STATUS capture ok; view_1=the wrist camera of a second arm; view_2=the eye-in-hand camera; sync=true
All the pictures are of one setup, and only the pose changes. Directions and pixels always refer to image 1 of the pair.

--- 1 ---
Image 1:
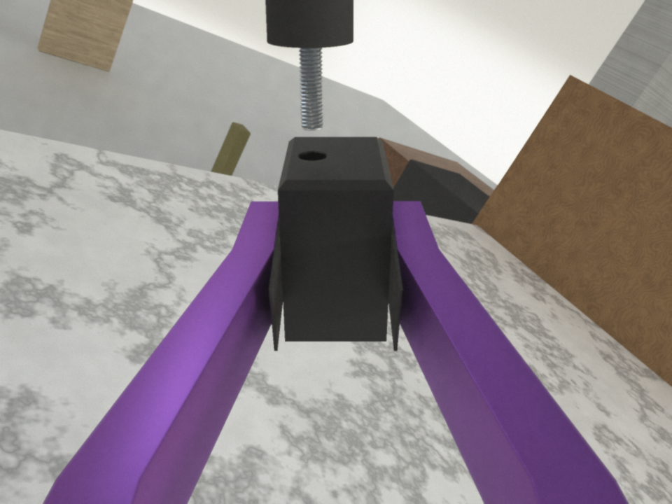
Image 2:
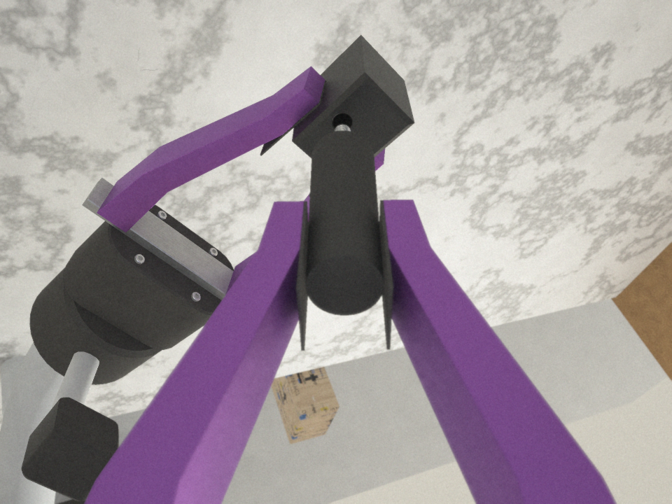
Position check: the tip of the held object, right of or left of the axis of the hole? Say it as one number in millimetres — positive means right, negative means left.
0
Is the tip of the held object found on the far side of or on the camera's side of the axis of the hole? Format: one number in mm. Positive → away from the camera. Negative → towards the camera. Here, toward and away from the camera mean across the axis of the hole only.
0
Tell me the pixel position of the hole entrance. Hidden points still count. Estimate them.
x=312, y=155
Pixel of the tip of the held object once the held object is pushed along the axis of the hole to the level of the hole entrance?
x=312, y=155
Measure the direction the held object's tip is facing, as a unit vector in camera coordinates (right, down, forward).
[0.00, 0.89, 0.46]

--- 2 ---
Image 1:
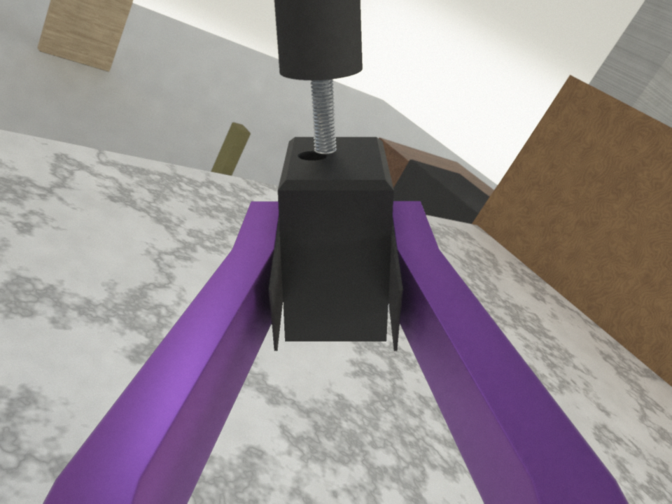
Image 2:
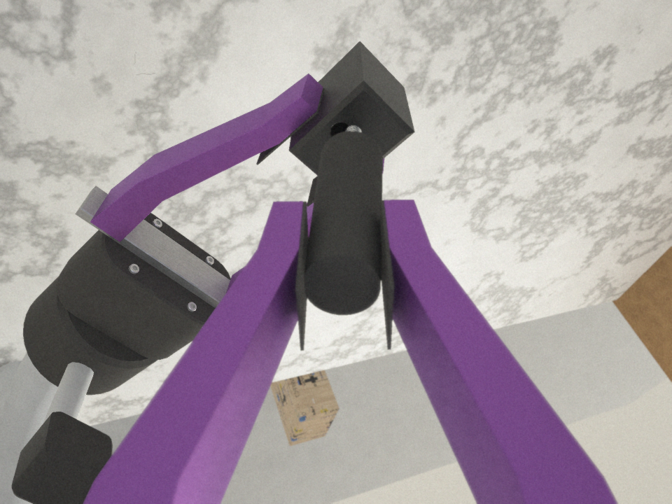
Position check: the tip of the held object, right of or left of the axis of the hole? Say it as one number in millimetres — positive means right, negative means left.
3
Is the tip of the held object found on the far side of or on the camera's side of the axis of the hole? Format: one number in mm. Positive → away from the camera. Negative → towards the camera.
3
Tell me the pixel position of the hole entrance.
x=312, y=155
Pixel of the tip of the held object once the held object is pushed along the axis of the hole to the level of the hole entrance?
x=325, y=151
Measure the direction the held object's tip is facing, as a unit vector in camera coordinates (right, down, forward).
[0.04, 0.87, 0.49]

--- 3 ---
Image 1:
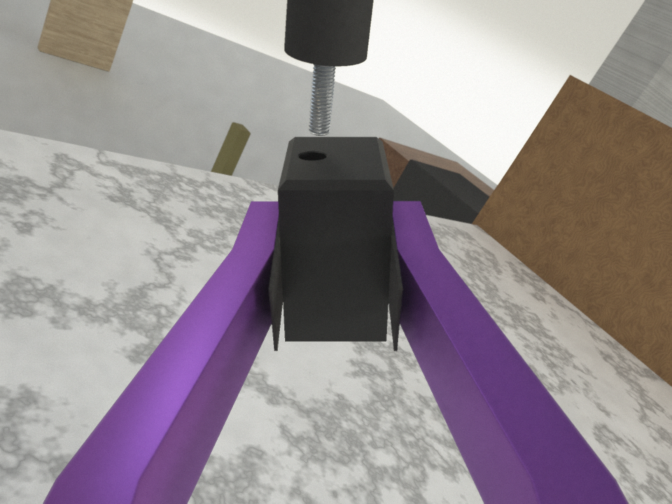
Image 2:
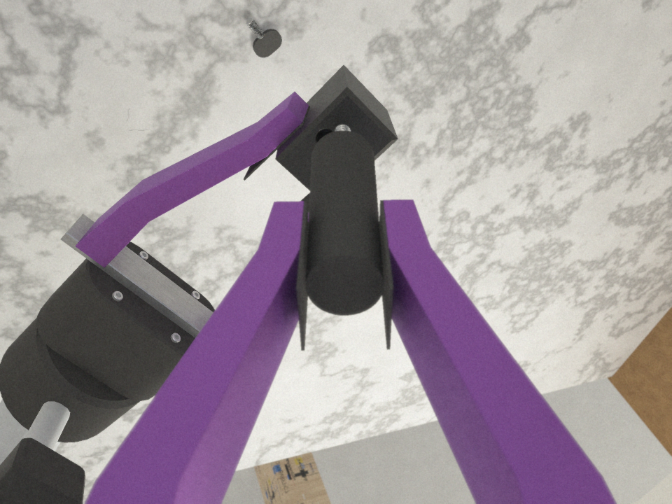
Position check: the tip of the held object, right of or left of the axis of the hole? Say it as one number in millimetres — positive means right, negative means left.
2
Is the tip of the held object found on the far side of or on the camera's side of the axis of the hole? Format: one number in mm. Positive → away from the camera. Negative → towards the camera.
7
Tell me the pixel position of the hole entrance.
x=312, y=155
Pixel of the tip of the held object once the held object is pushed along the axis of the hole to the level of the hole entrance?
x=319, y=147
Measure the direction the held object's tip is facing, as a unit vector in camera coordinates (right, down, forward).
[-0.10, 0.82, 0.57]

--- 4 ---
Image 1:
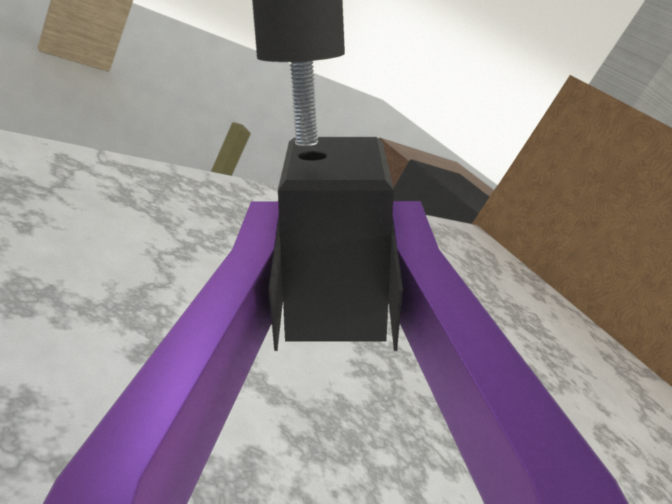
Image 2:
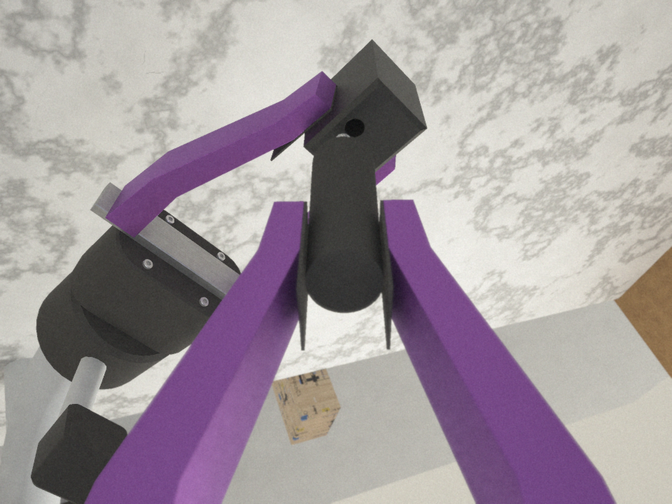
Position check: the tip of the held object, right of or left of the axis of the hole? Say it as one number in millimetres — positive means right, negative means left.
-1
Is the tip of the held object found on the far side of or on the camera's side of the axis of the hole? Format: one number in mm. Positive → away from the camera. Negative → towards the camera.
-5
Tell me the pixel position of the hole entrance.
x=312, y=155
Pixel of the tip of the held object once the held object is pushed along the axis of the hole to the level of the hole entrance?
x=307, y=161
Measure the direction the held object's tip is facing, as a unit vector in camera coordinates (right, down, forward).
[0.04, 0.90, 0.43]
